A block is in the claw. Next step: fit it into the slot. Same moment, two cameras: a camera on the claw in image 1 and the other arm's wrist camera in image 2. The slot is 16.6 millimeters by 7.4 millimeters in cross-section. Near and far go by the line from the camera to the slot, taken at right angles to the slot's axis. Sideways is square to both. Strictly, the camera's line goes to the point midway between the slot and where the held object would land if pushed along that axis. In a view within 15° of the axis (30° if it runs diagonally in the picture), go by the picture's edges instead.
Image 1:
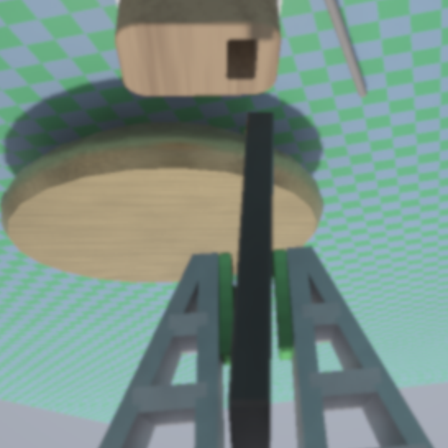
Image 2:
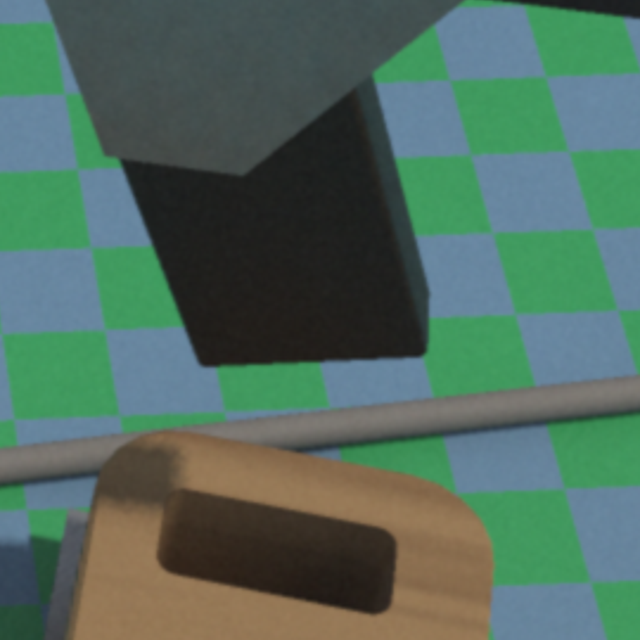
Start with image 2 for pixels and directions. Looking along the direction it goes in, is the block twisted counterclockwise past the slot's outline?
Yes.

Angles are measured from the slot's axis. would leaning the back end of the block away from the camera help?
yes

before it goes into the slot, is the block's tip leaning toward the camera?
no

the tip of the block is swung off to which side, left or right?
right

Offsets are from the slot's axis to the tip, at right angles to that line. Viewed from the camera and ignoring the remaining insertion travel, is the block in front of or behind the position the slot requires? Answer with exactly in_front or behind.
behind

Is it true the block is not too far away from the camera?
No
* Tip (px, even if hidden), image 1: (260, 137)
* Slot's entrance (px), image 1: (241, 60)
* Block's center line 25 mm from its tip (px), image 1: (257, 228)
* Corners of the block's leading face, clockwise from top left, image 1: (249, 112), (271, 112), (271, 160), (251, 160)
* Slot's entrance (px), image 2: (277, 550)
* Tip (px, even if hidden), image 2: (313, 331)
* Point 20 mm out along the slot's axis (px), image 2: (328, 391)
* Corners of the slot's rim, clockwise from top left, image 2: (167, 484), (399, 530), (390, 618), (153, 570)
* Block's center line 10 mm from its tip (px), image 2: (286, 245)
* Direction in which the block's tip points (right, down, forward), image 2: [0.35, 0.56, 0.75]
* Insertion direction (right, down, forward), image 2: [0.01, 0.60, 0.80]
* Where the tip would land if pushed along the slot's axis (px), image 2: (259, 507)
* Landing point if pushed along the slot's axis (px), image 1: (256, 56)

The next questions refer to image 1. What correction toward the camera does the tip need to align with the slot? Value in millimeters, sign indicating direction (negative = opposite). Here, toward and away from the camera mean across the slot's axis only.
-1.4

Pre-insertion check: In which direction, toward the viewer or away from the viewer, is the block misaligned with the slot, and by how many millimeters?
Toward the viewer, 1.4 mm
